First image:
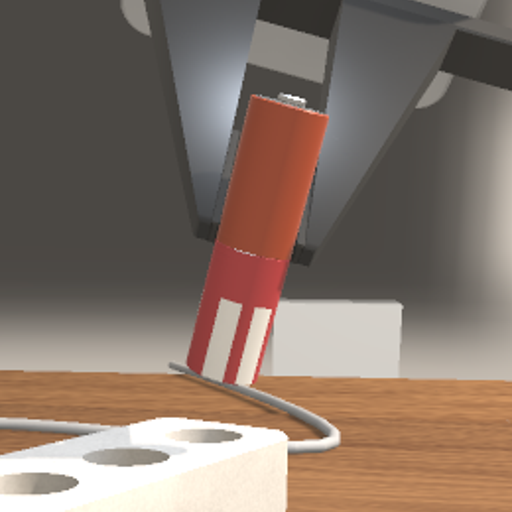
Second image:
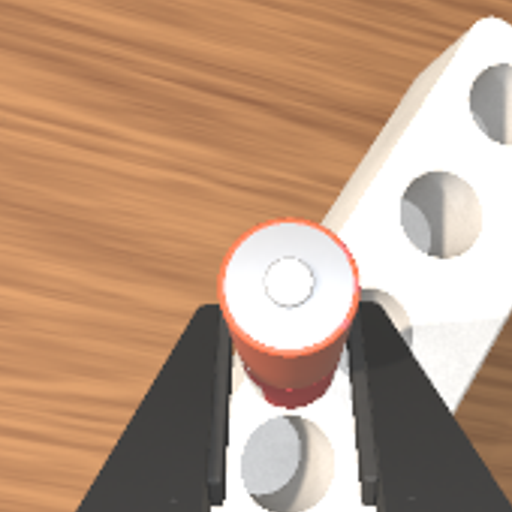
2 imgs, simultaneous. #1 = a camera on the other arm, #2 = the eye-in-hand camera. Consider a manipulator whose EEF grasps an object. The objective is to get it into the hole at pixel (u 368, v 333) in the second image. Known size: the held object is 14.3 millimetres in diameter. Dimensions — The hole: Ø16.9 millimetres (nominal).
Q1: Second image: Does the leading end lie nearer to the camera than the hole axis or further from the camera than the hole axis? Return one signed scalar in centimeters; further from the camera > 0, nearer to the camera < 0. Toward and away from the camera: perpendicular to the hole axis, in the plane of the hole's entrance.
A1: -1.86
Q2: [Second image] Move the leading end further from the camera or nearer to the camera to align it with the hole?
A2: further
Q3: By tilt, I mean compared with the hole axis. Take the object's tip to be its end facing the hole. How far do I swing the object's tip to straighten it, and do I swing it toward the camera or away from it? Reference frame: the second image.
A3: 13°, toward the camera
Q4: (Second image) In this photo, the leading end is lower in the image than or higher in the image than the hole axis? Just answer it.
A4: lower
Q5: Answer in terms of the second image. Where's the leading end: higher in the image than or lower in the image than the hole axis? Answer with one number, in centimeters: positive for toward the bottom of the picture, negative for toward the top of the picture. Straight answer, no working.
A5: 0.35
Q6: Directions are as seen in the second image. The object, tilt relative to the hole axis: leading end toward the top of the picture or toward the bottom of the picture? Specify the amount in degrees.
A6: 10° down
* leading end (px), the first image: (221, 373)
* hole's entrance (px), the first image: (126, 456)
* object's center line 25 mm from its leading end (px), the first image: (254, 245)
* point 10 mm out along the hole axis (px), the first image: (125, 405)
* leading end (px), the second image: (290, 363)
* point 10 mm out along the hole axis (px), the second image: (387, 331)
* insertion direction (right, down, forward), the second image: [-0.21, 0.16, 0.96]
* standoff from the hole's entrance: 1.56 cm
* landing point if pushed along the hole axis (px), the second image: (269, 364)
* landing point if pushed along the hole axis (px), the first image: (220, 451)
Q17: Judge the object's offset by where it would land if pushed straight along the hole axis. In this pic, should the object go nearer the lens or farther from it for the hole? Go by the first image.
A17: Nearer
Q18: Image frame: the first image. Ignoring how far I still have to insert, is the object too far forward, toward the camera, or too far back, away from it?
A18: It's too far back.
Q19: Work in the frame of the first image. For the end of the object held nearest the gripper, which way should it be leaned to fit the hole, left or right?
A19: left
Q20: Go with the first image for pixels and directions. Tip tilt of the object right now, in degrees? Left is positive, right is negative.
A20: +13°
